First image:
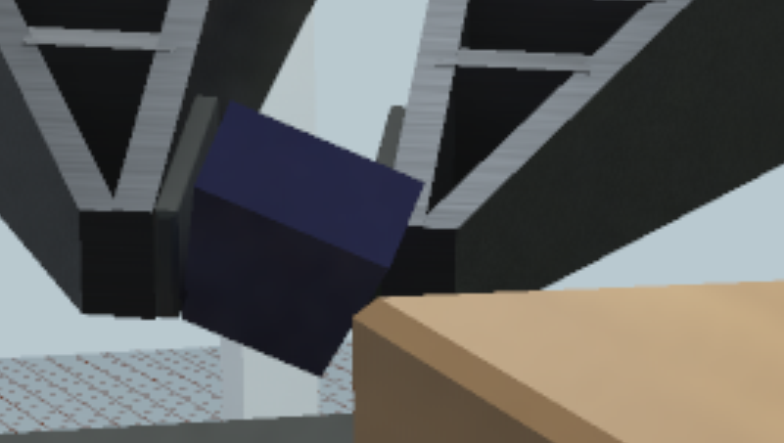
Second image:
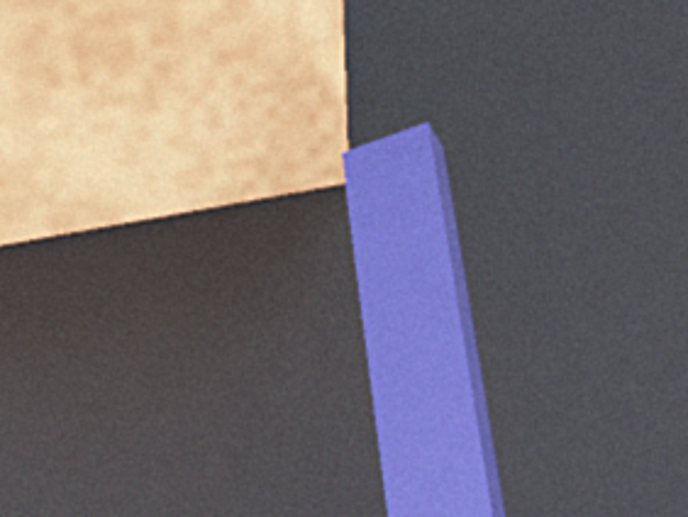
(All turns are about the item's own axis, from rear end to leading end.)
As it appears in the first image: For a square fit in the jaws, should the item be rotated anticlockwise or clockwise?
anticlockwise
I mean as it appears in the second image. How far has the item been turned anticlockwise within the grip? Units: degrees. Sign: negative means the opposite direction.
19
